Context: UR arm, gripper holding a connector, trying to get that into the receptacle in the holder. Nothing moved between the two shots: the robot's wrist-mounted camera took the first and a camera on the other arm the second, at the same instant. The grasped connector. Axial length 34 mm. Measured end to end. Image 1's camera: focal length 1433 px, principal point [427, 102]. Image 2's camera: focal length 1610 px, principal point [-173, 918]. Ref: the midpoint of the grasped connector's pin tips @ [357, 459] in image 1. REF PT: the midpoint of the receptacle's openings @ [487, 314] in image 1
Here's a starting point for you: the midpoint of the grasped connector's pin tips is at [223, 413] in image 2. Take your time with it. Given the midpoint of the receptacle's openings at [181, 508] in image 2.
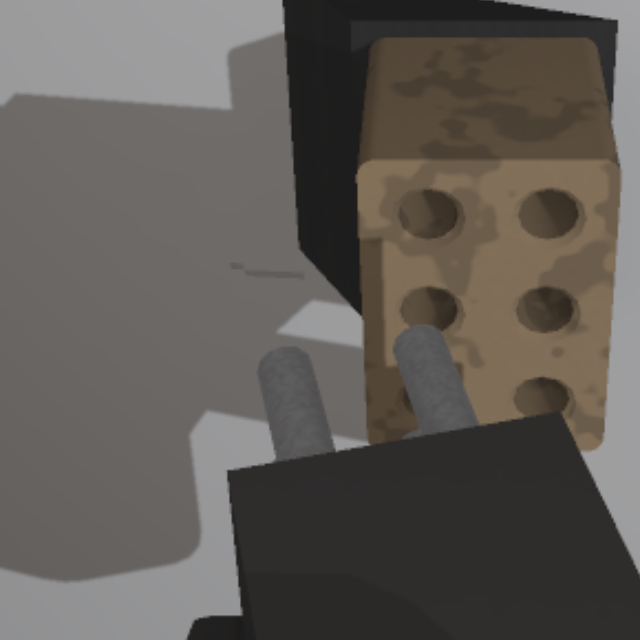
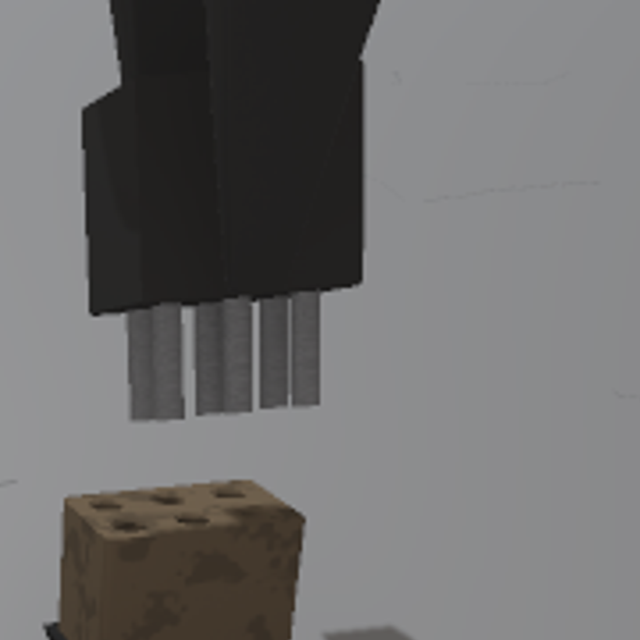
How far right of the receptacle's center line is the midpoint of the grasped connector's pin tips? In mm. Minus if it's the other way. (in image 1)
-8
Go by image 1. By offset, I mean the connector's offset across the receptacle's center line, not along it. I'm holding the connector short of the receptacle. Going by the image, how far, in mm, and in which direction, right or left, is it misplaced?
8 mm, left
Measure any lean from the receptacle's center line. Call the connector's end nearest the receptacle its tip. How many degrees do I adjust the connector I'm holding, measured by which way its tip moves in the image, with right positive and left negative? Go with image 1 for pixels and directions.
15°
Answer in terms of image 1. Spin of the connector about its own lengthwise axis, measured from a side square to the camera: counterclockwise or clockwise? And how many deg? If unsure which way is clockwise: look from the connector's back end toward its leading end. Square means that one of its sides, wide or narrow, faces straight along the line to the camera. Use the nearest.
Clockwise, 10 degrees
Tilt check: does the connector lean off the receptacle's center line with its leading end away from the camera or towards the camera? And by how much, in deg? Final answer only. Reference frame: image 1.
Away, 1 degree
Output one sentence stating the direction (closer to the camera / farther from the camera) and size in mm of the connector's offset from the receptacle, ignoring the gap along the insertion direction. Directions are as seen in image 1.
The connector is 1 mm farther from the camera.
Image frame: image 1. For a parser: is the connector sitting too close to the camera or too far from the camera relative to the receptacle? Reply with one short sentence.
It is too far from the camera.
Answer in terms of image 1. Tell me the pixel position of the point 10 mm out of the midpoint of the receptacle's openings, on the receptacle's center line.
[490, 414]
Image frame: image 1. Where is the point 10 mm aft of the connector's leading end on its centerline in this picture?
[392, 583]
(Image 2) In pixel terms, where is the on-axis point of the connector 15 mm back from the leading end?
[221, 272]
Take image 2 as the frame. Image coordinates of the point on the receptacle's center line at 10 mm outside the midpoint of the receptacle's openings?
[188, 425]
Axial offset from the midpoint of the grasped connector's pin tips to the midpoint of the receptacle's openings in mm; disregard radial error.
13 mm
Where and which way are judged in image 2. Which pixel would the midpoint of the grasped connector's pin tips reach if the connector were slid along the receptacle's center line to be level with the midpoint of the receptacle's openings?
[213, 528]
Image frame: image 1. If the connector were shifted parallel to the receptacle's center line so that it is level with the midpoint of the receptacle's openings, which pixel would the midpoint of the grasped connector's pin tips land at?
[367, 322]
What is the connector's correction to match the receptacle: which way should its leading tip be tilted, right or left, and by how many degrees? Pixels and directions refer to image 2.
Left, 6 degrees
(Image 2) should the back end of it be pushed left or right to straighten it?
right
